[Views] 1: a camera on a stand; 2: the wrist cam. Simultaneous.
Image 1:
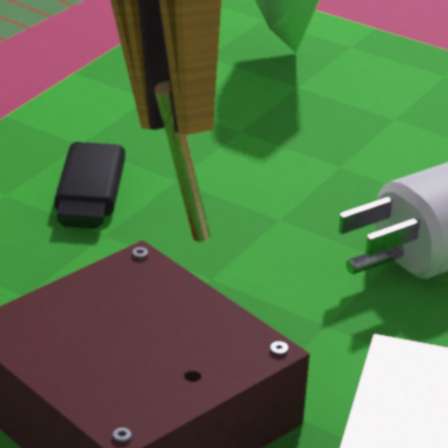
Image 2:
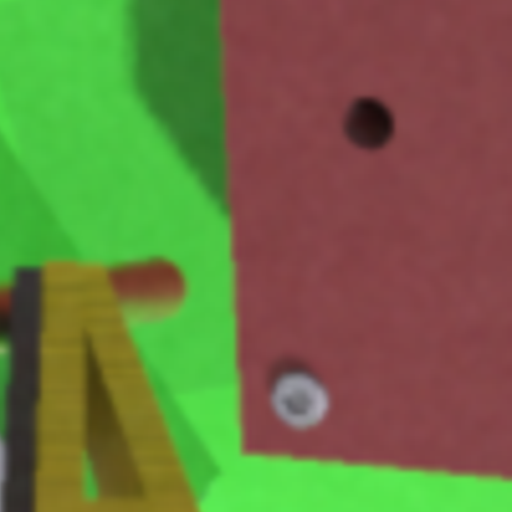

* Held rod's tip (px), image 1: [201, 235]
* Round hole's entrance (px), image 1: [192, 376]
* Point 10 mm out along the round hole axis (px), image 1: [193, 344]
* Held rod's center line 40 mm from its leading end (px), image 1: [166, 97]
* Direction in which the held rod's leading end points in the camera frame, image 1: [0.18, 0.66, 0.73]
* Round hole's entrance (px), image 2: [368, 123]
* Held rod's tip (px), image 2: [157, 287]
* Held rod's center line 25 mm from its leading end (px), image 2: [19, 312]
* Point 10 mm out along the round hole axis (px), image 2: [331, 160]
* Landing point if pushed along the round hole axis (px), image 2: [339, 110]
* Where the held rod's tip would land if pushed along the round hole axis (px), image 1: [196, 382]
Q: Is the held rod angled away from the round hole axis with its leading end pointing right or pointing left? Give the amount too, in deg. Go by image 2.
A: Right, 0.4°
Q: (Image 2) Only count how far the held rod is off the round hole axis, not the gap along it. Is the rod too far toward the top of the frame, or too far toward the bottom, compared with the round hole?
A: Too far toward the top
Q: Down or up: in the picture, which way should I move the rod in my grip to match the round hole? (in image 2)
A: down
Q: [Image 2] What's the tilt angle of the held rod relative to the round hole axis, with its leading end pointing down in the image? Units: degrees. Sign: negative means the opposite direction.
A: 15.6
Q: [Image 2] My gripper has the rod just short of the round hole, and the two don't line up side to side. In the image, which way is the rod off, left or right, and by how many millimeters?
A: Left, 2 mm
